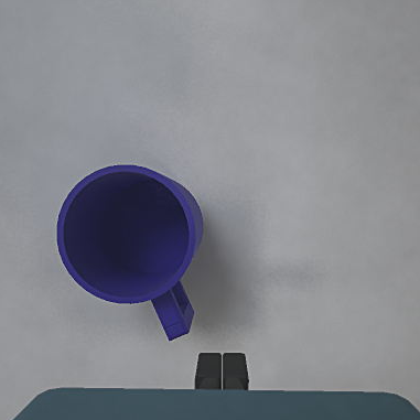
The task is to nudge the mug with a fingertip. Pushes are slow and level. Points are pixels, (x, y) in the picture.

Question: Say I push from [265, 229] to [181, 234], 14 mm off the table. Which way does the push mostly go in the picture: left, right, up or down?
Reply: left

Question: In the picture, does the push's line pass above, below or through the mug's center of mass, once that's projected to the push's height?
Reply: Through it

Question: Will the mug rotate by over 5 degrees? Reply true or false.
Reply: false
